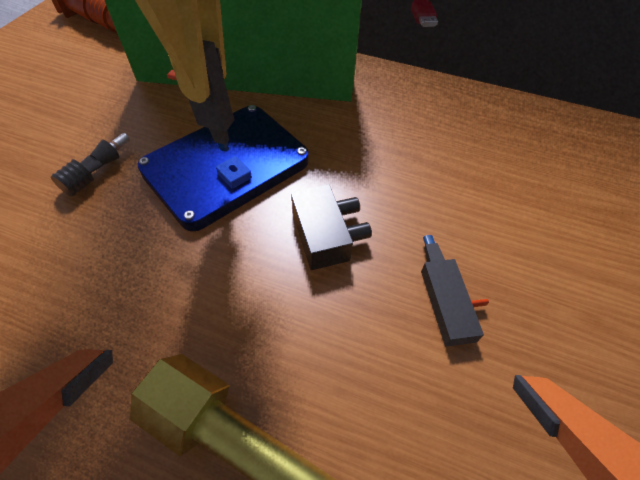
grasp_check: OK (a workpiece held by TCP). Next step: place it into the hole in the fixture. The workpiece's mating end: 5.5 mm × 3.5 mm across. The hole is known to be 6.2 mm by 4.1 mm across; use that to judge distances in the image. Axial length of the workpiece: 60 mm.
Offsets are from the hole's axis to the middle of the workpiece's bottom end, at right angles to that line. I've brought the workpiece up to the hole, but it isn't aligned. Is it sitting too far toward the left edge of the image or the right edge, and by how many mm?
The left edge, 2.3 mm
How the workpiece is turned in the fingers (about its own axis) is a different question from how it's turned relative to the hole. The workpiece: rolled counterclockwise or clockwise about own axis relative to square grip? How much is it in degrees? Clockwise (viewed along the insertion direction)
Hard to tell from this view: probably between 9 degrees clockwise and 25 degrees counterclockwise. I'd look again from closer, or from another side.
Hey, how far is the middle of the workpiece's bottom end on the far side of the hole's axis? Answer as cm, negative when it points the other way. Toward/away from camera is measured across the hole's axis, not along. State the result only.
-0.10
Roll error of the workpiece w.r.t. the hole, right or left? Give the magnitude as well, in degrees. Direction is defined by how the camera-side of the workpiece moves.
Can't tell exactly from this view: somewhere between 23 degrees right and 57 degrees right. A closer look or another angle would help.
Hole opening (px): [233, 168]
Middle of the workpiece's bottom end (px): [224, 149]
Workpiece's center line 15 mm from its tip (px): [217, 127]
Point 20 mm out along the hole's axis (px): [227, 142]
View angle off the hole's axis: 45 degrees
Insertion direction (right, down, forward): [-0.02, 0.56, 0.83]
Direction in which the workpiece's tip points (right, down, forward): [0.04, 0.56, 0.83]
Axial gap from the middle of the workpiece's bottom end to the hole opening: 1.64 cm
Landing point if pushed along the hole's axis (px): [229, 170]
